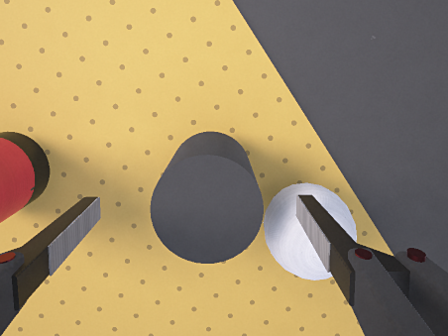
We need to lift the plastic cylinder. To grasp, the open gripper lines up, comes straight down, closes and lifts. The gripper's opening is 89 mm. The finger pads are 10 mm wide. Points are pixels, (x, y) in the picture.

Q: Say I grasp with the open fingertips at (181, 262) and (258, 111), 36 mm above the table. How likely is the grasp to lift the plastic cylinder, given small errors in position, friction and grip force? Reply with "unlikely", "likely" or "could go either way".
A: likely
